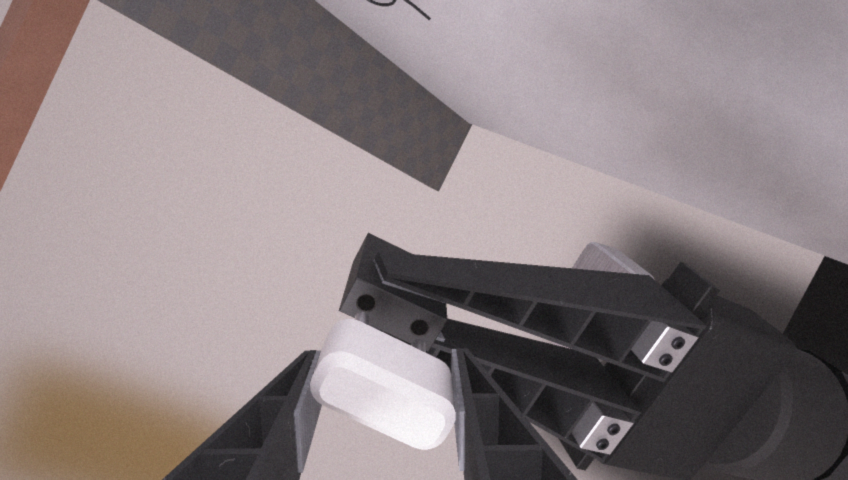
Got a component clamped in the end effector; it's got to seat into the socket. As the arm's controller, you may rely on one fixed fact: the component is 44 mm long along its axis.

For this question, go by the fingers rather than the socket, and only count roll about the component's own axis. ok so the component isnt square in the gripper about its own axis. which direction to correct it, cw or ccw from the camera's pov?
ccw
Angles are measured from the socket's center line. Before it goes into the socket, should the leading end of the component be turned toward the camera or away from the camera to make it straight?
toward
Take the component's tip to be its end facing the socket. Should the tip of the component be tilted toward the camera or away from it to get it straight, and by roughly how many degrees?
Toward the camera, 5°
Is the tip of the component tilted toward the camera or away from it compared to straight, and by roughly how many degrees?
Away from the camera, 5°
